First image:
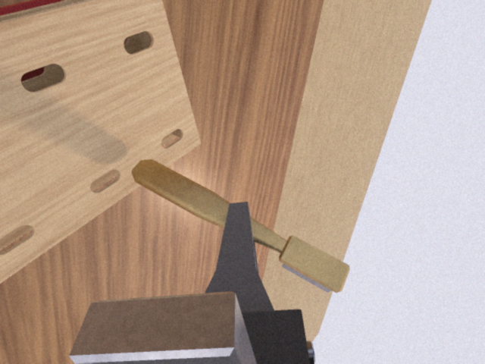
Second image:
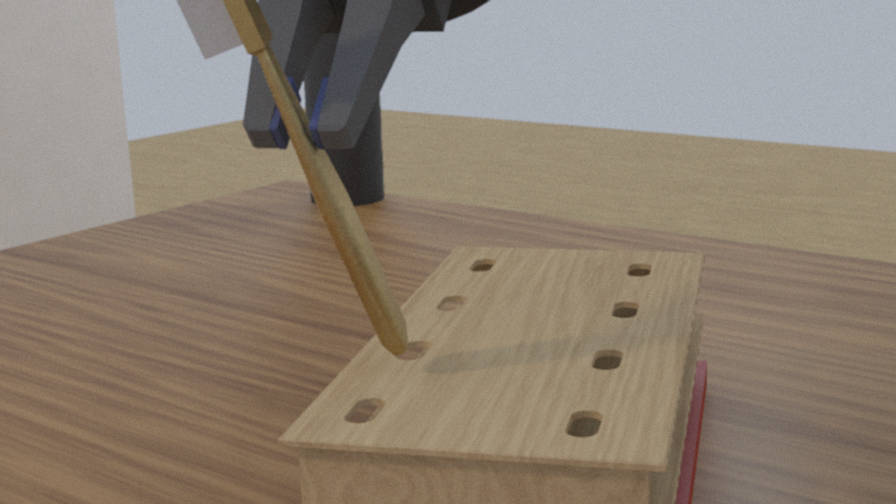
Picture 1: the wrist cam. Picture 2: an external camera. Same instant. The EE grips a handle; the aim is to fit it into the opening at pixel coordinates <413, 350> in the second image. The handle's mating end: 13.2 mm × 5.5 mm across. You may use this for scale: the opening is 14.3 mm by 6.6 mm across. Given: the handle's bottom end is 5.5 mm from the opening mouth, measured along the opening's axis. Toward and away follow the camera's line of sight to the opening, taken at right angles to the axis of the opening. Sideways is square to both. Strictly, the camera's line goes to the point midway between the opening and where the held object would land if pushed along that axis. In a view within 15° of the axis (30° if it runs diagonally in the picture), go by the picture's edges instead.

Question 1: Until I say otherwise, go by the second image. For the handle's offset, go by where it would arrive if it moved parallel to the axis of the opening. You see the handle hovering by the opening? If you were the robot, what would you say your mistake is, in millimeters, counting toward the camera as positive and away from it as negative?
+13.4 mm

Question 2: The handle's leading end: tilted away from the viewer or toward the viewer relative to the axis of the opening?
away

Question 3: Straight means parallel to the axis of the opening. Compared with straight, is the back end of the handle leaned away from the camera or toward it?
Toward the camera

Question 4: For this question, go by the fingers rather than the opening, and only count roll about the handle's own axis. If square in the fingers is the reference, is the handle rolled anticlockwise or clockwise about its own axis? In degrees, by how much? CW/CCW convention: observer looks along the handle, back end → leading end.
anticlockwise, 13.0°

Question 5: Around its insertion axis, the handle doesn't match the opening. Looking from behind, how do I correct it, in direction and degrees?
Clockwise by 11.2°

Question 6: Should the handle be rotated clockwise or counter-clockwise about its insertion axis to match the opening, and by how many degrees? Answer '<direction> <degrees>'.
clockwise 11.2

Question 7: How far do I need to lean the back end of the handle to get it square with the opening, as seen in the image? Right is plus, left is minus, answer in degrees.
20.3°

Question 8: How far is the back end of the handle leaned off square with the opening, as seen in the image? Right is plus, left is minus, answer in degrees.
-20.3°
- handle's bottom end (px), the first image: [137, 166]
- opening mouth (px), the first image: [105, 181]
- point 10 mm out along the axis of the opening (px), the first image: [117, 189]
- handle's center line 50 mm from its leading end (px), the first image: [231, 218]
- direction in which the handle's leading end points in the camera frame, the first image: [-0.87, -0.44, 0.22]
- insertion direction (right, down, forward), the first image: [-0.76, -0.34, 0.55]
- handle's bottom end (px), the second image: [400, 347]
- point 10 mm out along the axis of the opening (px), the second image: [412, 310]
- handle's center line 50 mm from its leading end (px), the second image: [311, 153]
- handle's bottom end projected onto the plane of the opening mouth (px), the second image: [401, 369]
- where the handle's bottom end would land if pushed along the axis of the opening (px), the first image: [130, 163]

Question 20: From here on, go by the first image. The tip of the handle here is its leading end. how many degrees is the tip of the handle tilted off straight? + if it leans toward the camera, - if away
+20.9°

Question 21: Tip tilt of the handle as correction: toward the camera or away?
As correction, the tip should be tilted 20.9° away from the camera.

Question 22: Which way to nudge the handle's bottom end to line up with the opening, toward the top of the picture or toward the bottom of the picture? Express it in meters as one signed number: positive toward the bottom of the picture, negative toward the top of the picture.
+0.0128

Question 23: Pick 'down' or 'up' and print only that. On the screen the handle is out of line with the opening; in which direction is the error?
up
